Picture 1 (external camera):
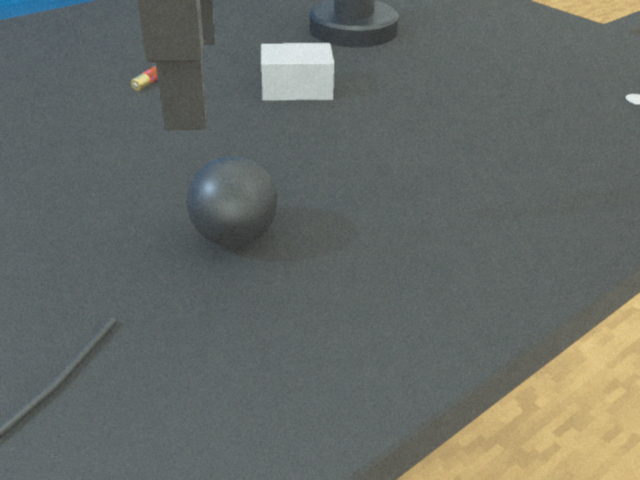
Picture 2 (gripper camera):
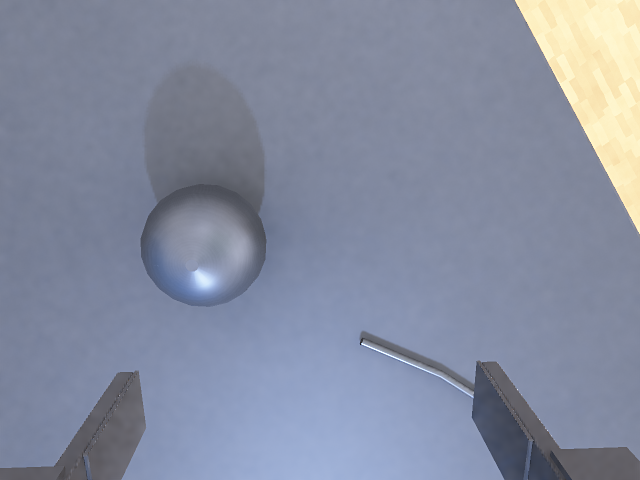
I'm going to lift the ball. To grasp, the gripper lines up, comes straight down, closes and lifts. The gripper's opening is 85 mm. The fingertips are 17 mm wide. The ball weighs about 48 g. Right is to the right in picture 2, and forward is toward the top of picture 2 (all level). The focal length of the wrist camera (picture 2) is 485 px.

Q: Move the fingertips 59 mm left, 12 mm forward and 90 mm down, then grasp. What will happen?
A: It's held firmly, and lifts cleanly.

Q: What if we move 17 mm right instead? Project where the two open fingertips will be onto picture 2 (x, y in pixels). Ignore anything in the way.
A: (211, 398) and (539, 388)
